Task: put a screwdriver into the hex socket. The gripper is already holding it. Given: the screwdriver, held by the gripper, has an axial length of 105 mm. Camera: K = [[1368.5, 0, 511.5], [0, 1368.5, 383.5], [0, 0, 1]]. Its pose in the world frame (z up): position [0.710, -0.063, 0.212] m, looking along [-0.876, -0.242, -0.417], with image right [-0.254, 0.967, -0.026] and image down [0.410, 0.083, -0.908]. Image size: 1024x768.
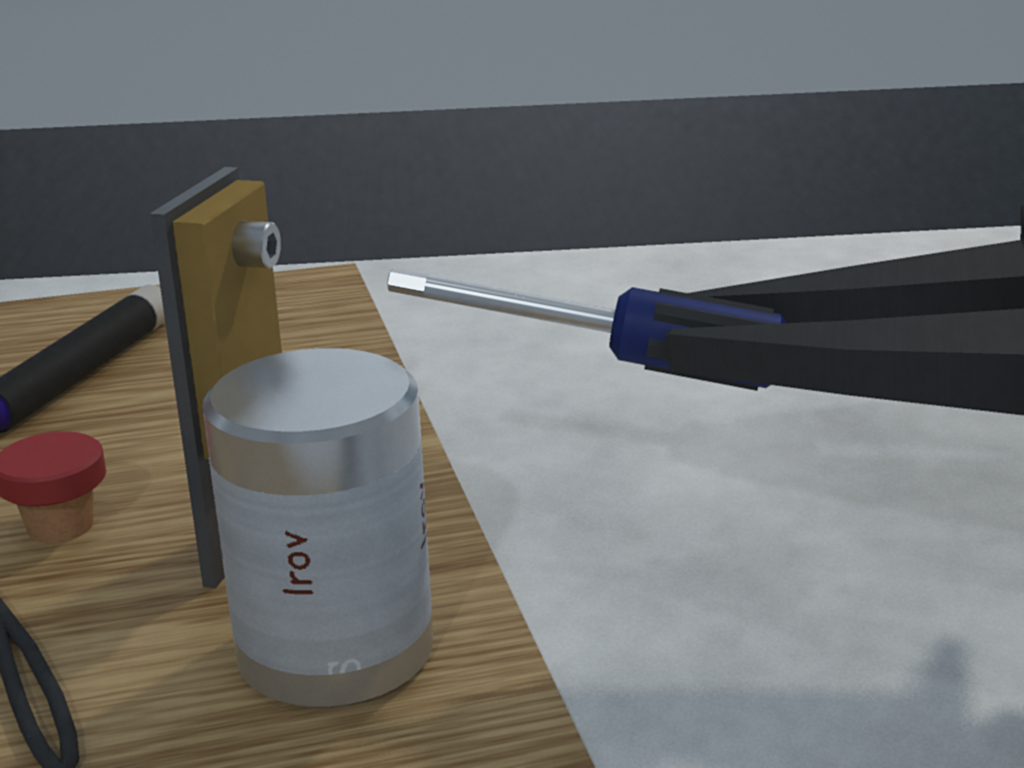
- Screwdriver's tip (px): [389, 279]
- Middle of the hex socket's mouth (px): [271, 245]
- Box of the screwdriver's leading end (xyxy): [386, 268, 392, 290]
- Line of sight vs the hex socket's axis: 66 degrees
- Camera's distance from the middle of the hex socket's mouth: 37.1 cm
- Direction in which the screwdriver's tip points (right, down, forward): [-0.98, -0.19, 0.11]
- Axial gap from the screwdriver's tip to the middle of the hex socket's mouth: 32 mm
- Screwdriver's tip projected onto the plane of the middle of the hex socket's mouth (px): [278, 271]
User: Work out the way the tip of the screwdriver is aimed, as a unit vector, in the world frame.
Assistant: [0.07, -0.99, 0.15]
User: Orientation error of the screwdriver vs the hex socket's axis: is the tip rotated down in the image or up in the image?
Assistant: Up
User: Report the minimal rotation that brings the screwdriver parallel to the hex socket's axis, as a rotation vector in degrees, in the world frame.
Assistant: [9, 0, -4]
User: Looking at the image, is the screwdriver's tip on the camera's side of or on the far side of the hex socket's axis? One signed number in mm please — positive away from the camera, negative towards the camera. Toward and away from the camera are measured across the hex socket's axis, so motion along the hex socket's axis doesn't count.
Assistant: +5
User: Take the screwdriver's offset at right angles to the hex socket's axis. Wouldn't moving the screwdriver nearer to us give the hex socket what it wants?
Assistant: Yes
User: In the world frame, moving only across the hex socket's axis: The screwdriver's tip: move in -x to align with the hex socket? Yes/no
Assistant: No
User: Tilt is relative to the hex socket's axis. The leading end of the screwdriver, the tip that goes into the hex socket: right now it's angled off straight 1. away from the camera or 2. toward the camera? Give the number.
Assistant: 2
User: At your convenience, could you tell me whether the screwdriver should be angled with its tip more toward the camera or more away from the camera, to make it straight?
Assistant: Away
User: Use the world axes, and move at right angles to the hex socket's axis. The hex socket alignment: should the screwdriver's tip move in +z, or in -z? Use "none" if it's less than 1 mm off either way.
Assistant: +z
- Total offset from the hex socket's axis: 9 mm
